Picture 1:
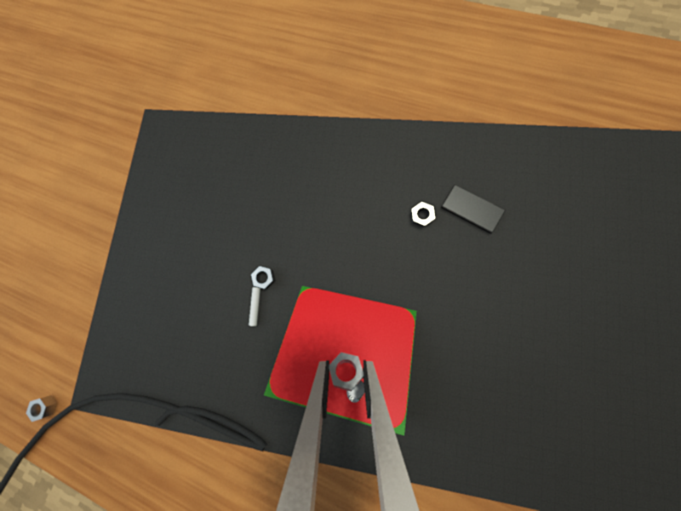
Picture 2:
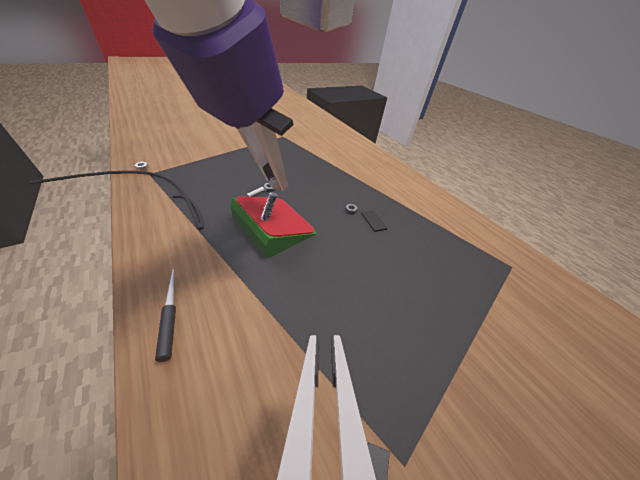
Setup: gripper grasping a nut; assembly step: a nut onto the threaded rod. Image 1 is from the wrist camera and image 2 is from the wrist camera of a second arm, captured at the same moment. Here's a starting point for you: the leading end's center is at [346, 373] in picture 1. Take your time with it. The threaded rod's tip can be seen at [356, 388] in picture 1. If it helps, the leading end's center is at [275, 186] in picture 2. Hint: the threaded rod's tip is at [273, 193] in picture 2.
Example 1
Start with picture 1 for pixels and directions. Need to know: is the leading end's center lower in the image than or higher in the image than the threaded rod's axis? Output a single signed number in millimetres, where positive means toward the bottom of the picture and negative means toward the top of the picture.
-7
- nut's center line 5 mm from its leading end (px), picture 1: [346, 371]
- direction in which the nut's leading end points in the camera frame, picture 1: [0.02, 0.54, 0.84]
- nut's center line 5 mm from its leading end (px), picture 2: [277, 183]
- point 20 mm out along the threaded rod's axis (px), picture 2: [279, 178]
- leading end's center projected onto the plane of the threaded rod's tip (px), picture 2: [274, 191]
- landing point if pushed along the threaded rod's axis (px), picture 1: [346, 374]
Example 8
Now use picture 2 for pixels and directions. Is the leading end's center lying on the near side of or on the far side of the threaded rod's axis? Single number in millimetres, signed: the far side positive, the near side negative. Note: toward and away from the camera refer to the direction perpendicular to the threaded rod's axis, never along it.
+9
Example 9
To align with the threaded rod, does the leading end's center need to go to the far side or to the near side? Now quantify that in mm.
9 mm to the near side
